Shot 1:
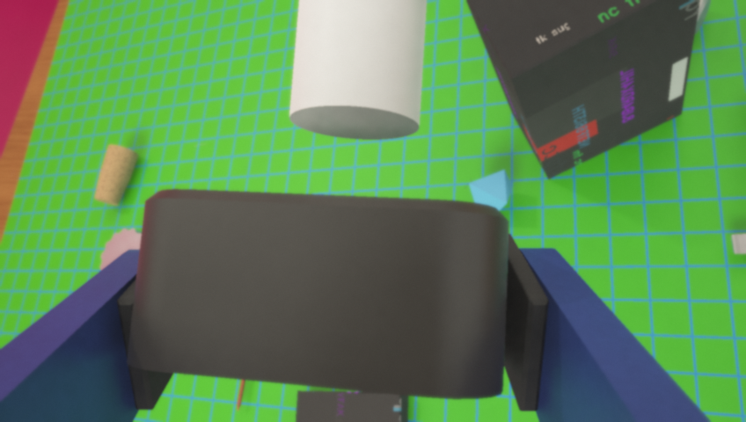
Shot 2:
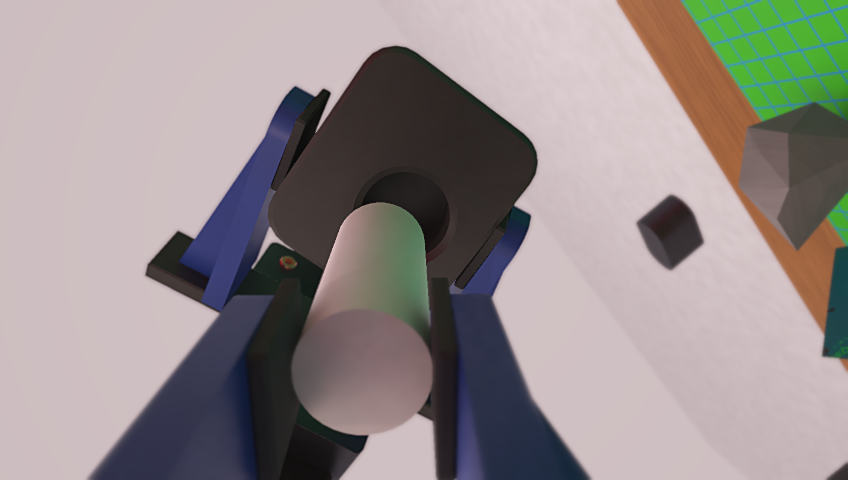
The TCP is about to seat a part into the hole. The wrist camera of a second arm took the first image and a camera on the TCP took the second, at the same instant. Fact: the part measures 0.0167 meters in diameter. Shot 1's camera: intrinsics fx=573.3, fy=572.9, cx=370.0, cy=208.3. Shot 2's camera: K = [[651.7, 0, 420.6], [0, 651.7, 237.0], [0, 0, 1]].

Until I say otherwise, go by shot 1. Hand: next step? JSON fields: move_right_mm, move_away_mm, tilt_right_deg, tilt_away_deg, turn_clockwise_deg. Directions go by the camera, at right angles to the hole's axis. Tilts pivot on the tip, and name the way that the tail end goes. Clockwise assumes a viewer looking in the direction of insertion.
{"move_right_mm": 3.1, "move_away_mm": 4.1, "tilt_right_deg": 0, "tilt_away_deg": 1, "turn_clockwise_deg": 0}
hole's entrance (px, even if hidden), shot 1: (372,216)
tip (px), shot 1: (354,124)
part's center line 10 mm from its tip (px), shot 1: (359,49)
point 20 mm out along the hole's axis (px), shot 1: (381,72)
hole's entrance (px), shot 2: (405,218)
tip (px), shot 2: (380,245)
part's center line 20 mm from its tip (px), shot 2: (375,283)
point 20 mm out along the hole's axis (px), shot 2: (404,247)
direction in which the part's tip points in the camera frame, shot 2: [-0.01, -0.30, 0.95]
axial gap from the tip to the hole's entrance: 11.3 mm
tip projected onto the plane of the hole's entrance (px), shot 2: (383,228)
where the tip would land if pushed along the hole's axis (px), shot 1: (348,211)
